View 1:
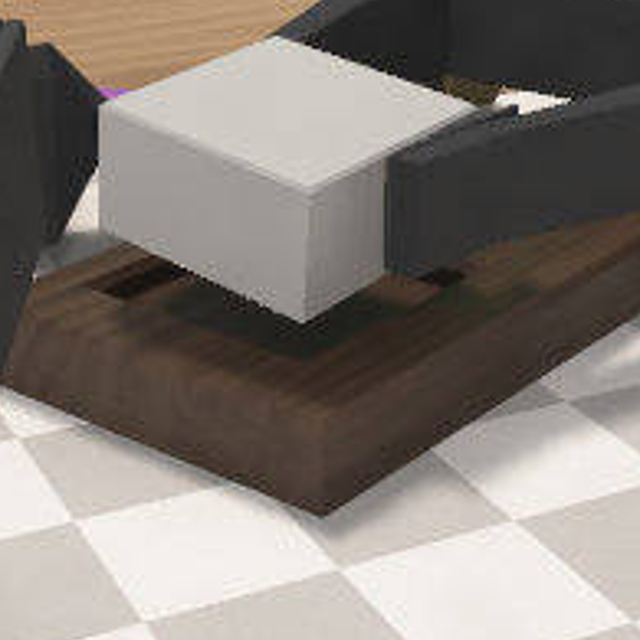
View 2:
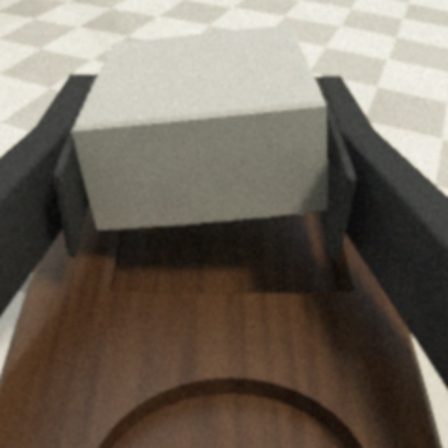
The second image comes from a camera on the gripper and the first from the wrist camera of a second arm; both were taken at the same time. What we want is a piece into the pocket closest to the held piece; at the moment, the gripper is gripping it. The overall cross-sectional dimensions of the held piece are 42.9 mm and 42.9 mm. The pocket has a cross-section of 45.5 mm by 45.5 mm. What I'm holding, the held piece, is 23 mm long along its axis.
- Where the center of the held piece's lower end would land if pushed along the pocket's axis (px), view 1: (285, 287)
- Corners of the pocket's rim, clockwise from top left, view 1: (92, 284), (270, 210), (474, 266), (304, 355)
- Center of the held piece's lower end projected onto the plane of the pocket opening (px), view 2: (210, 200)

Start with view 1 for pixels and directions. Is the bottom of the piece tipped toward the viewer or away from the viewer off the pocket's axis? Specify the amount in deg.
Away, 8°
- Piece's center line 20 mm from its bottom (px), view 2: (200, 78)
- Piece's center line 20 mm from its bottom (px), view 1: (290, 118)
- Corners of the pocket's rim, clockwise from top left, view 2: (134, 152), (312, 153), (345, 285), (109, 284)
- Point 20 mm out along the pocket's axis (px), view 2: (229, 135)
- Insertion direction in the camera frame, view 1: [0.00, 0.96, 0.27]
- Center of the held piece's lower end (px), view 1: (285, 229)

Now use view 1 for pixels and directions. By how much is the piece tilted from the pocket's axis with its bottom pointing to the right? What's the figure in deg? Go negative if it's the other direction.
-3

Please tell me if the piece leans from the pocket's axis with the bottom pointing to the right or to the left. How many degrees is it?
Left, 3°
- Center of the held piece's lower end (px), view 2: (211, 163)
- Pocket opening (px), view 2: (225, 211)

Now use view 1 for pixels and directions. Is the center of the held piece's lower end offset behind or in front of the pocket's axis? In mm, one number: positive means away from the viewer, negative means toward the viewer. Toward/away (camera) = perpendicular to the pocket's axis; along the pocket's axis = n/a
-5.2
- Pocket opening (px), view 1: (285, 275)

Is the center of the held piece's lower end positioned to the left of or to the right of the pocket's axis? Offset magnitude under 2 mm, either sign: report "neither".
neither
